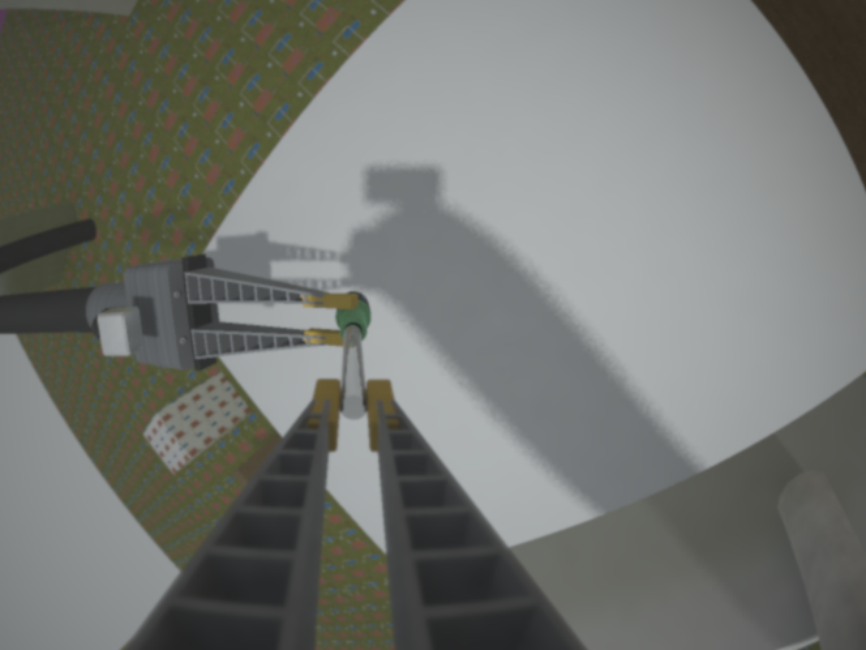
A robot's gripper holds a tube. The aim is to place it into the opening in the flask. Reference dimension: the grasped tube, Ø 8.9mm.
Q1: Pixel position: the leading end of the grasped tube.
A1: [352, 333]

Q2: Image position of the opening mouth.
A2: [353, 331]

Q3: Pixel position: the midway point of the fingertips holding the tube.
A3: [353, 391]

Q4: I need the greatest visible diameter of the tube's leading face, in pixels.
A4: 17

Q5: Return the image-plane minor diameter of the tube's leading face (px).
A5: 16

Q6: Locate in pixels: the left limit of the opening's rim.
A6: [344, 331]

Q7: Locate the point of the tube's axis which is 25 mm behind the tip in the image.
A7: [352, 346]

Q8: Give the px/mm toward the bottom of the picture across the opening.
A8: 1.8

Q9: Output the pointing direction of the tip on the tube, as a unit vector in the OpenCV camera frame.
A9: [-0.05, -0.33, 0.94]

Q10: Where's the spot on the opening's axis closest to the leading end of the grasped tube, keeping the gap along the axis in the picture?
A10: [353, 333]

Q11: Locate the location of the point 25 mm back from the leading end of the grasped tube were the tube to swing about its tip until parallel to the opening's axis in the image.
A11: [352, 346]

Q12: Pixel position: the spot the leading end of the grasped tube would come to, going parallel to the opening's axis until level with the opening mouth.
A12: [352, 331]

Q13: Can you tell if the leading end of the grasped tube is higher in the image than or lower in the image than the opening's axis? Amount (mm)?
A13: 0.1 mm lower
